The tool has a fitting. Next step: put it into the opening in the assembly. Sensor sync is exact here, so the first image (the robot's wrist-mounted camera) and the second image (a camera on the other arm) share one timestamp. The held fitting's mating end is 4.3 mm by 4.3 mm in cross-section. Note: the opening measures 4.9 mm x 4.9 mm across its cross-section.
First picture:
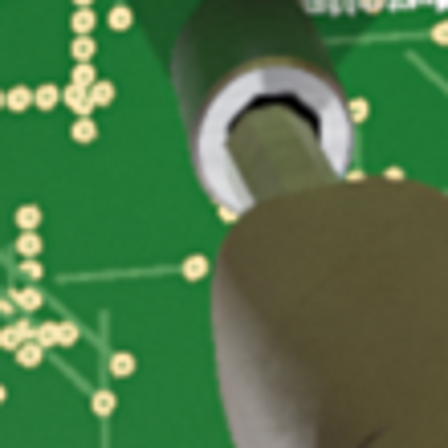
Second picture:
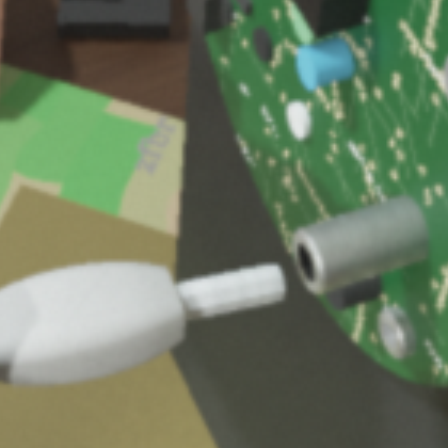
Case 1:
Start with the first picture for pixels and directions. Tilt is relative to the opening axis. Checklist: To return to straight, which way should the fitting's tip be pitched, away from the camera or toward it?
The tip should be pitched 5° away from the camera.
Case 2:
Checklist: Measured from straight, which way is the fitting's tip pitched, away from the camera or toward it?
The tip is pitched 5° toward the camera.
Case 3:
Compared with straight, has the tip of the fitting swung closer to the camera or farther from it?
closer
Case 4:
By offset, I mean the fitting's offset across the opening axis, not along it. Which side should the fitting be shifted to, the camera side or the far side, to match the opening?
The far side, 1.1 mm.
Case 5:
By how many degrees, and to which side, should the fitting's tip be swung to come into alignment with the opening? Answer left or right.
4 degrees, right
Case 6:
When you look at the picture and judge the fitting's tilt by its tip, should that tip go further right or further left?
The tip should go further right.
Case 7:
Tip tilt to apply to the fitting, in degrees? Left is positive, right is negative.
-4°
